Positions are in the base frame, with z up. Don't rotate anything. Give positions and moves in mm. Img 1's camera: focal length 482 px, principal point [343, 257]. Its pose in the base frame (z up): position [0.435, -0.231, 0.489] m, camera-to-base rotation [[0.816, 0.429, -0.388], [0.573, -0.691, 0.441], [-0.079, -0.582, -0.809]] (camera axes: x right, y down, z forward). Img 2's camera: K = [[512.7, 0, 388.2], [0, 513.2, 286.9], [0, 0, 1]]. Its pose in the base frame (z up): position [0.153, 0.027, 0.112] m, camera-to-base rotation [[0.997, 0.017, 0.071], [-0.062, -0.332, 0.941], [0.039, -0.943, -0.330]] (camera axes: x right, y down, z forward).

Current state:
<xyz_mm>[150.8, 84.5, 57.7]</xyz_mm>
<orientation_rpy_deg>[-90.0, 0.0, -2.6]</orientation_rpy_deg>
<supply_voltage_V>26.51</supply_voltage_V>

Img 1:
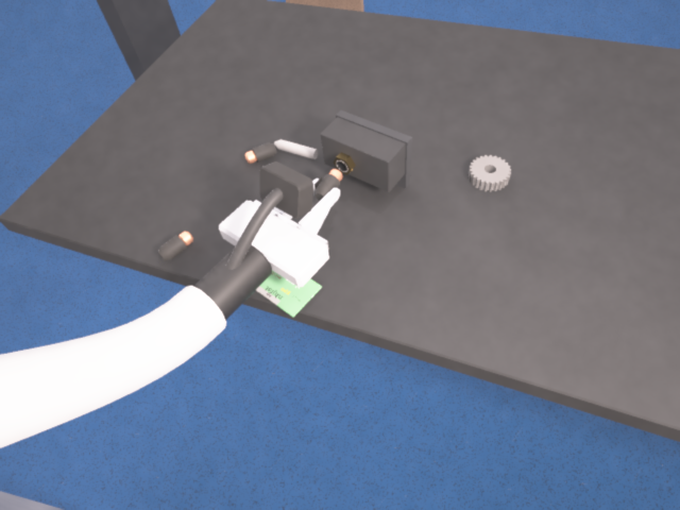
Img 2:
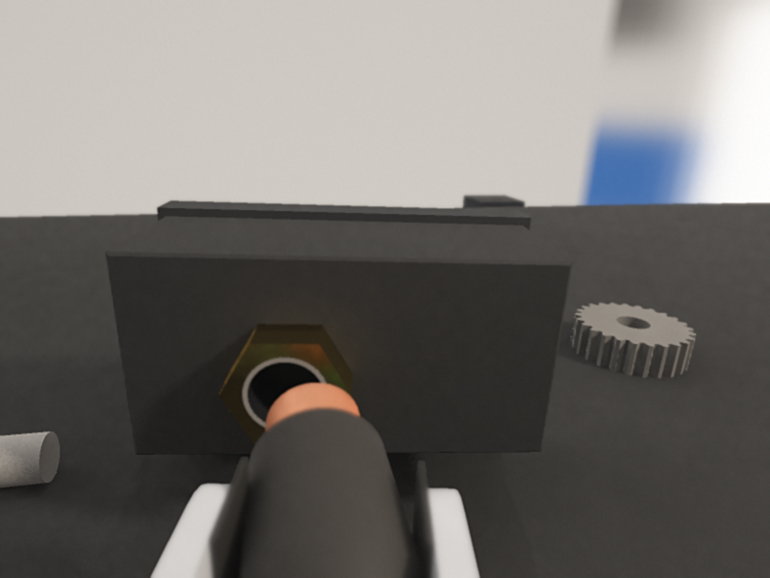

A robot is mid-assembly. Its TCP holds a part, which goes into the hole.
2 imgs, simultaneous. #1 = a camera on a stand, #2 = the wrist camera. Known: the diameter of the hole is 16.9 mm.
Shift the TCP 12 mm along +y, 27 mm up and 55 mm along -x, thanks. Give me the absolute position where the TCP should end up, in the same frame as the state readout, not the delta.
[95.8, 96.5, 84.7]
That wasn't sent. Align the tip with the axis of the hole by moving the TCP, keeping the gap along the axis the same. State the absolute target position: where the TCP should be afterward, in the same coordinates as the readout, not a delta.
[143.4, 84.5, 50.3]
